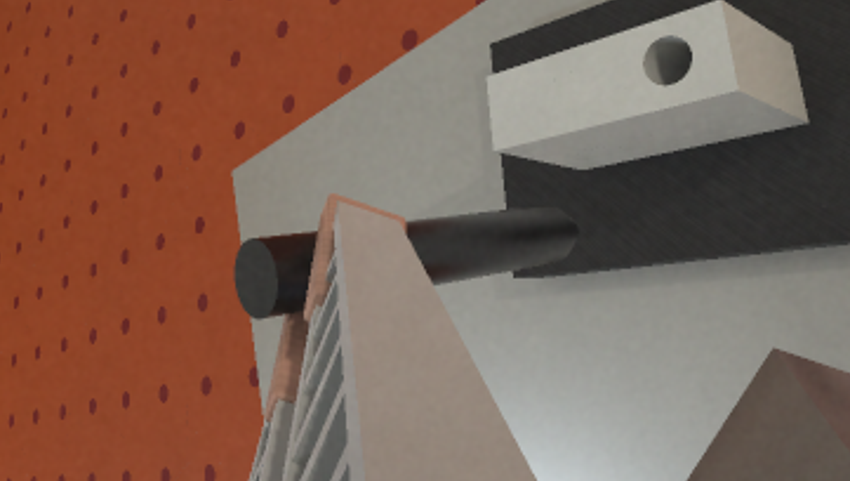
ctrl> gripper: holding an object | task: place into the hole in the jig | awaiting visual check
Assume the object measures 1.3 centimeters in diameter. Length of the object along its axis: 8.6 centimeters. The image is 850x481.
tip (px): (569, 230)
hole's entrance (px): (667, 60)
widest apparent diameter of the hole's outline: 52 px
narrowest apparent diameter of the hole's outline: 46 px
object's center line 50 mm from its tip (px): (415, 254)
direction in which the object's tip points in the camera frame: [0.76, 0.01, 0.65]
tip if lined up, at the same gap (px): (604, 31)
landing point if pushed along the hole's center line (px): (636, 238)
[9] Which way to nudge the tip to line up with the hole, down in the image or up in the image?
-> up
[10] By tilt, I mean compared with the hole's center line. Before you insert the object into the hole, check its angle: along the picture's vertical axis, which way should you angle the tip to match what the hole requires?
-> Down
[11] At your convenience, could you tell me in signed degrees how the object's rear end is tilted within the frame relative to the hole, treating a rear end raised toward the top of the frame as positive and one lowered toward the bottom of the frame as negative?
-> -9.3°
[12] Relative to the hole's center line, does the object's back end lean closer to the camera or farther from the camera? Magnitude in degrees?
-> farther, 1.1°
